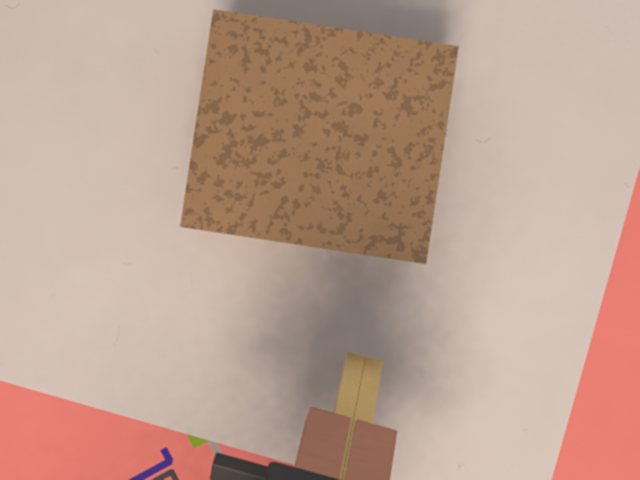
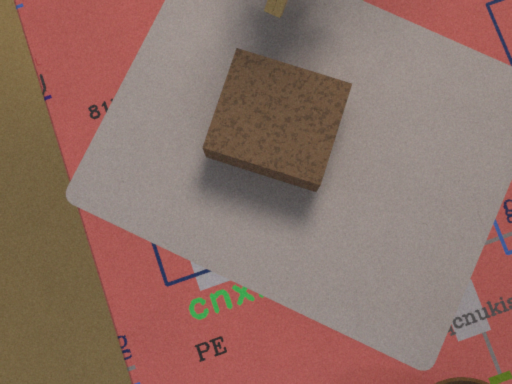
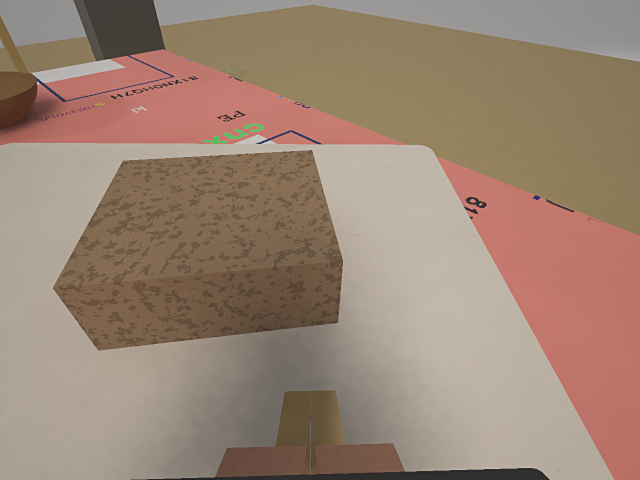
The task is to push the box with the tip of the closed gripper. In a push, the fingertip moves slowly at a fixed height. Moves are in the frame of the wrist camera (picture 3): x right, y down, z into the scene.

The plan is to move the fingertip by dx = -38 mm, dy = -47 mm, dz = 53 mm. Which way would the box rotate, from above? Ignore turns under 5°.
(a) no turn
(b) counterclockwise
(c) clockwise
a

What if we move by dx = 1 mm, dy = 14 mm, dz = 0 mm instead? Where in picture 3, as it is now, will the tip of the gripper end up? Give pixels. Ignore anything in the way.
(313, 448)

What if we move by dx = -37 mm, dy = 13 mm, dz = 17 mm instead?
(212, 418)
